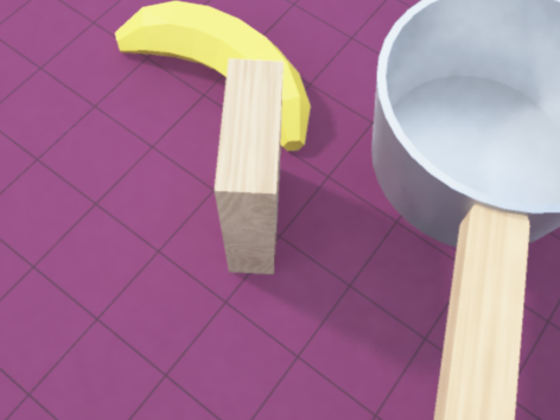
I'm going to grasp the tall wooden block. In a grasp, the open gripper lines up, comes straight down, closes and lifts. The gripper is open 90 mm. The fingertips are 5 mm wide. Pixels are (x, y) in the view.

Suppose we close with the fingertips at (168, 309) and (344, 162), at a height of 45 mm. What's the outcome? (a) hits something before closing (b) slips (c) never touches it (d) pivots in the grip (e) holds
b
